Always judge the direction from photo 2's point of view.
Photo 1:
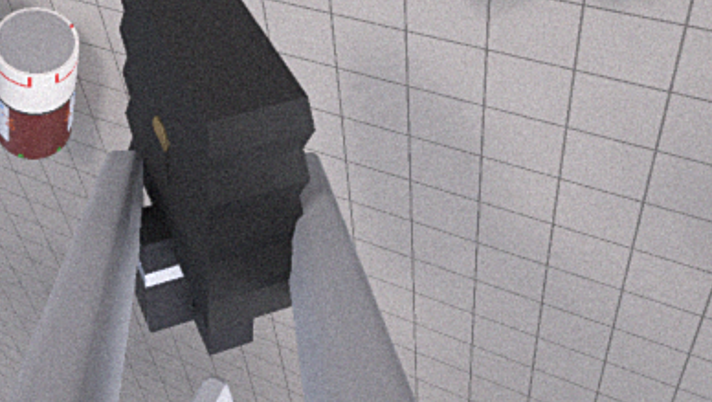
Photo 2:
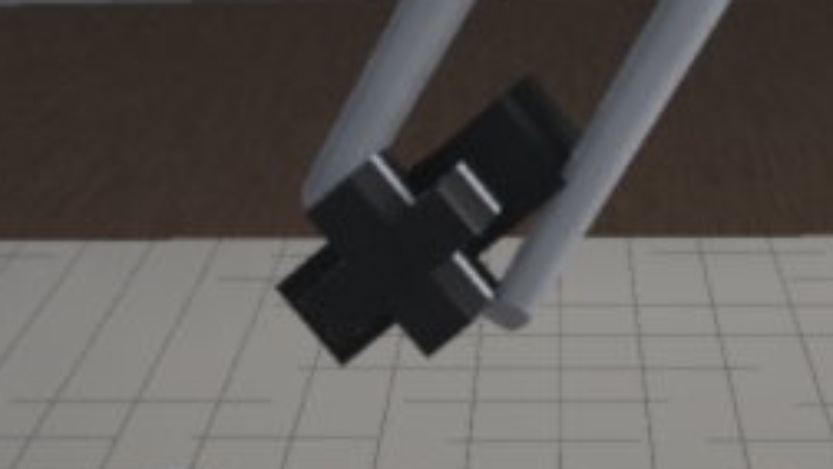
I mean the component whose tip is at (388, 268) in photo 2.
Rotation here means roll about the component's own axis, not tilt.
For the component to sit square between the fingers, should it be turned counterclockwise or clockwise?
Counterclockwise
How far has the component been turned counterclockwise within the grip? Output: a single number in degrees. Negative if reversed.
-21
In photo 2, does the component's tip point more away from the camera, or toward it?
Toward
